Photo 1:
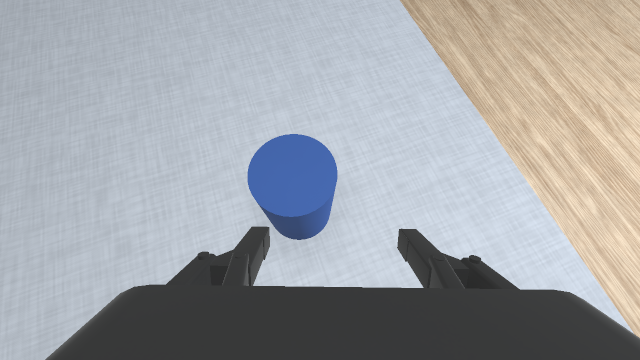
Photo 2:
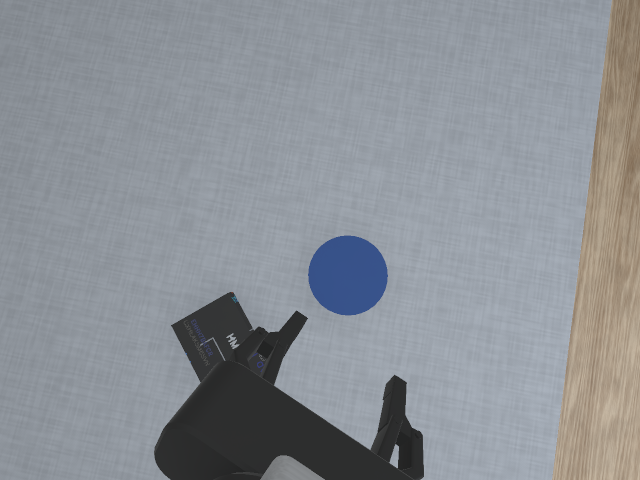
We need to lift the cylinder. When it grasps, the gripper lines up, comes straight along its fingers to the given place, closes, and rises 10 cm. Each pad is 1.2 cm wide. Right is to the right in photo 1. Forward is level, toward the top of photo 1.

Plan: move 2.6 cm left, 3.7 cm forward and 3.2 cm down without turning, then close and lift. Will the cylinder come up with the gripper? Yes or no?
Yes

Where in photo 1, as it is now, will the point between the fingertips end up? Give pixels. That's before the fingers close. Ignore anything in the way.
[293, 193]
